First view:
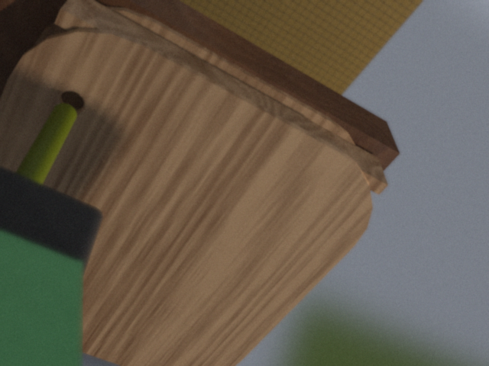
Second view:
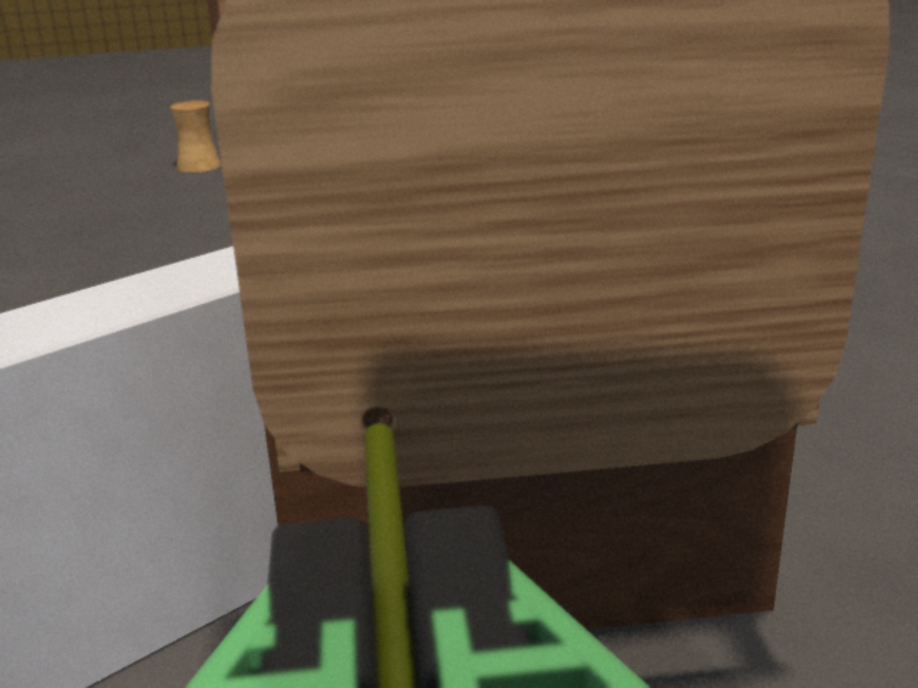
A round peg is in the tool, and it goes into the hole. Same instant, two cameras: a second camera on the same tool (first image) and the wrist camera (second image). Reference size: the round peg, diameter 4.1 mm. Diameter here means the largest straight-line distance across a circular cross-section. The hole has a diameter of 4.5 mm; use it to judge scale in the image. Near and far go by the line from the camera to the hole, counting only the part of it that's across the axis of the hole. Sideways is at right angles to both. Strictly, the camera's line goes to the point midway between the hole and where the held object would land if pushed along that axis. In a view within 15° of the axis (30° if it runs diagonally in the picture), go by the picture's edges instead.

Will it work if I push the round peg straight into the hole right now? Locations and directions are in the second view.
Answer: Yes. It's lined up and straight, so slide it straight in.
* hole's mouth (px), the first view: [71, 102]
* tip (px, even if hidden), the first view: [65, 112]
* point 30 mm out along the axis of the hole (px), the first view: [15, 203]
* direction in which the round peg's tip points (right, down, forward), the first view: [0.00, -0.59, 0.81]
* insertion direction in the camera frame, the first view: [0.00, -0.59, 0.81]
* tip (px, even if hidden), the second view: [378, 434]
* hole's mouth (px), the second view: [377, 422]
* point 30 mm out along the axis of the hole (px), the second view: [387, 549]
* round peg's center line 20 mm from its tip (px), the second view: [385, 517]
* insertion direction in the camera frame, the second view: [-0.11, -0.43, 0.90]
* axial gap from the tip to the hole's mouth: 3.6 mm
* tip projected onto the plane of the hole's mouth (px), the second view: [377, 422]
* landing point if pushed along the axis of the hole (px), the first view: [71, 102]
